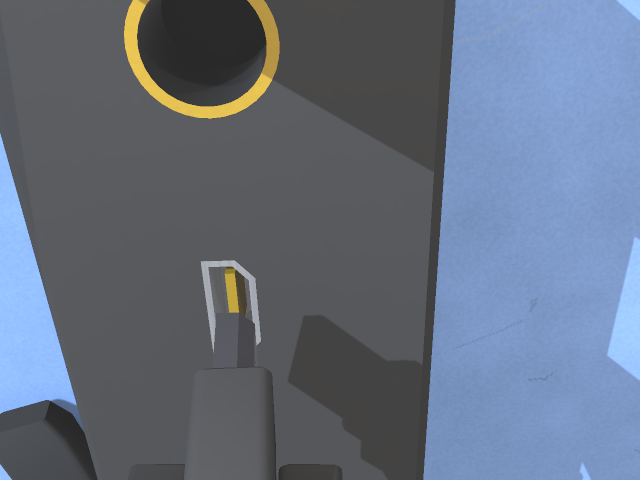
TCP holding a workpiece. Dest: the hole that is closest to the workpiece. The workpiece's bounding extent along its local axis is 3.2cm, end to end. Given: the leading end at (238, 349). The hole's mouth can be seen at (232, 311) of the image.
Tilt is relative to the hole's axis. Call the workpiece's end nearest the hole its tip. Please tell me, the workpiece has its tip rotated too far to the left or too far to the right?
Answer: Too far to the left.
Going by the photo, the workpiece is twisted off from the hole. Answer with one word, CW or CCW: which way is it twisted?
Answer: CW
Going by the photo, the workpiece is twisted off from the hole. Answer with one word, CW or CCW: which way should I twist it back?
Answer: CCW
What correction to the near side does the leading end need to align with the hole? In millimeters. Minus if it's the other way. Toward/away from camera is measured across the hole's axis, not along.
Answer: -0.6
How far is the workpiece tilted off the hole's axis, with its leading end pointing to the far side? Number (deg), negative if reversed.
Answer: -9
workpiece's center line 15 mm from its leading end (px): (235, 453)
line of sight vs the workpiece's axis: 49°
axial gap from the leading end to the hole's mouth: 8.4 mm
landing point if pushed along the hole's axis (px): (244, 309)
